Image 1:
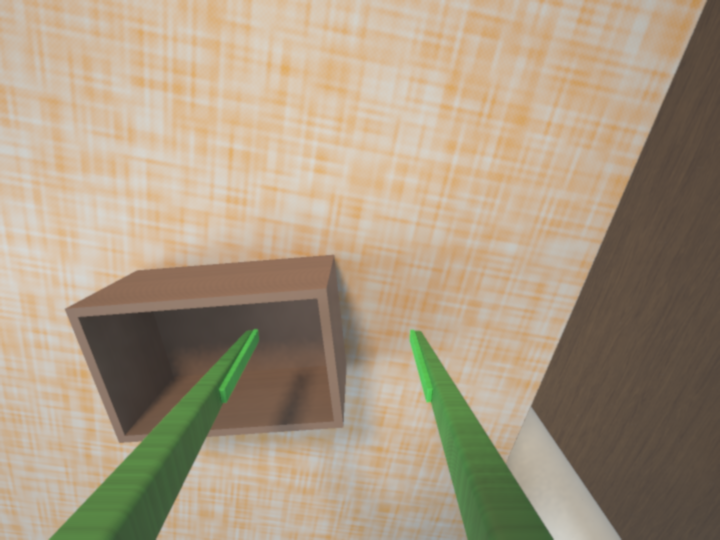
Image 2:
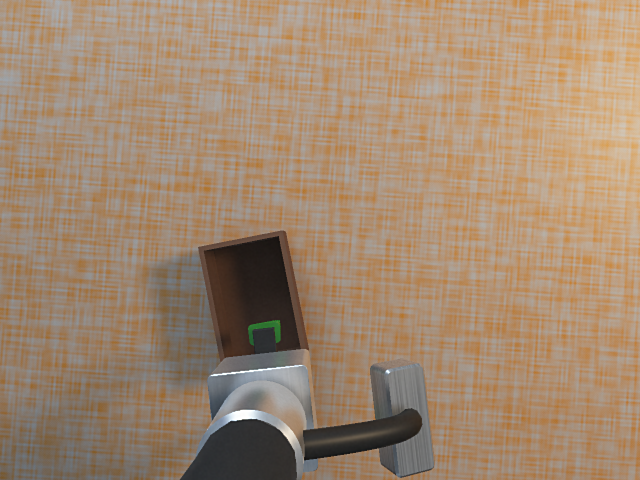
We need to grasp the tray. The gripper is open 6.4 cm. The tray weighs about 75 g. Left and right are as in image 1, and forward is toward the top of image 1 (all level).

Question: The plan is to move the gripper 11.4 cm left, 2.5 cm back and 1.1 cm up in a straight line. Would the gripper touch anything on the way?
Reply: No
